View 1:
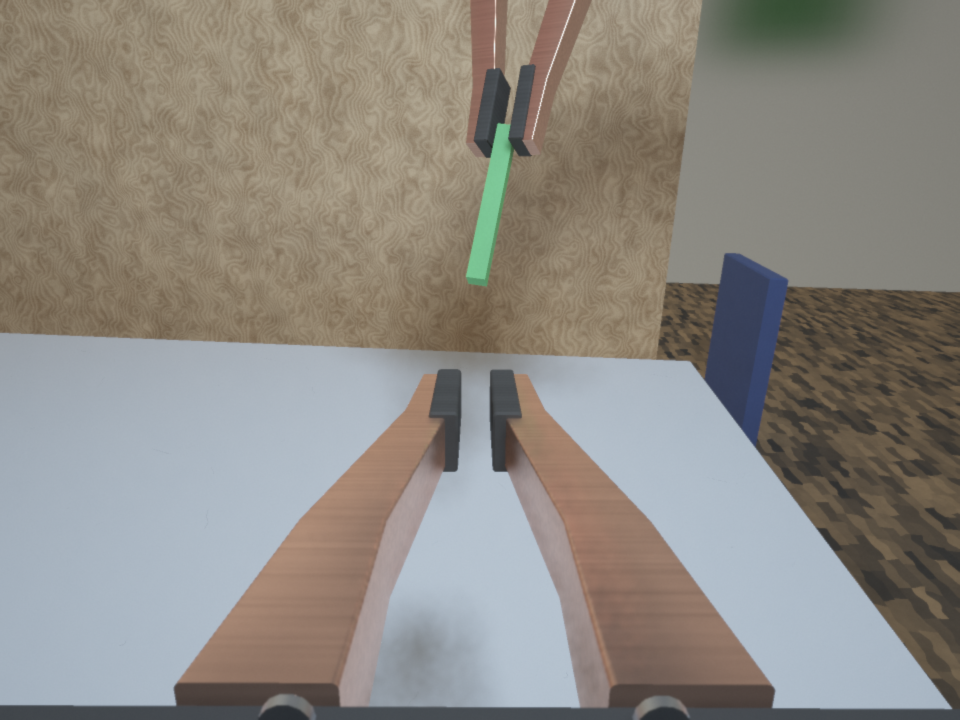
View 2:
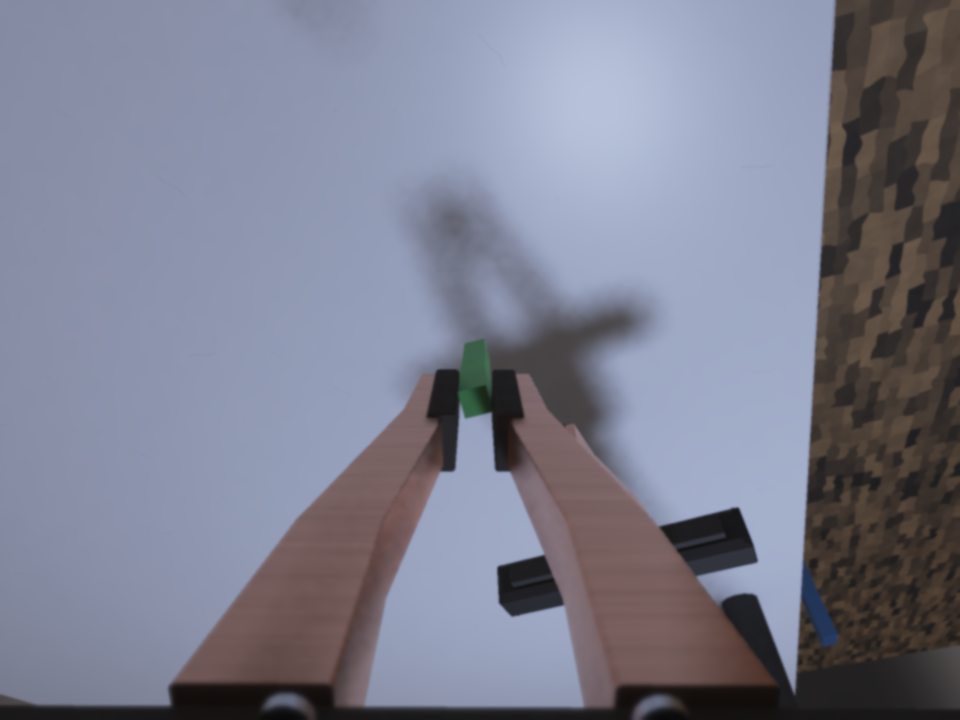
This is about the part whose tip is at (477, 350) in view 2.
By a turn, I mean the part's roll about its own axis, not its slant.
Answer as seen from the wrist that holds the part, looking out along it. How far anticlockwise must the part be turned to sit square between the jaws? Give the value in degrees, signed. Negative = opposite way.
-15
